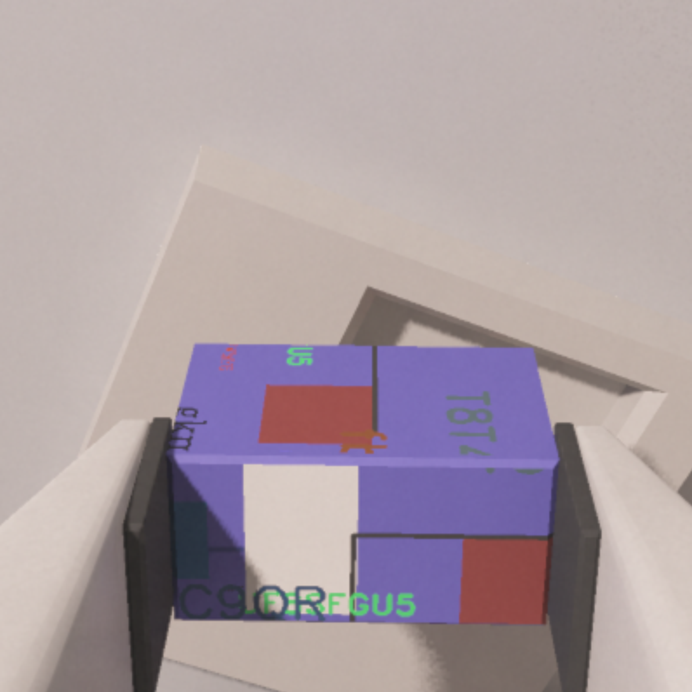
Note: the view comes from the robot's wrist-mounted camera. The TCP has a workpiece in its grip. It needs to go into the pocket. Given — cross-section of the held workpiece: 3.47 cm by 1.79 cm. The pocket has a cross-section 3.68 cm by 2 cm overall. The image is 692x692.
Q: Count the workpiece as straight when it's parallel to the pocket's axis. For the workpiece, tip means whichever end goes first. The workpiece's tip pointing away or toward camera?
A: away
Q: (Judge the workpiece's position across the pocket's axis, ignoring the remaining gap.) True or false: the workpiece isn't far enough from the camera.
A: True
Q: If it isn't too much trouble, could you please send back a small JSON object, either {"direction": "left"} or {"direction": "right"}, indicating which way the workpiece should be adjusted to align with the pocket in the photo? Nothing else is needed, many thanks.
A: {"direction": "right"}
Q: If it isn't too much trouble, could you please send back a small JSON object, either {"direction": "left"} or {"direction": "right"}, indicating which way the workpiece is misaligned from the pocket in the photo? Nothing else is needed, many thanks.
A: {"direction": "left"}
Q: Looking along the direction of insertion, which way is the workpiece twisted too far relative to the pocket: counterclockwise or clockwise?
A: counterclockwise
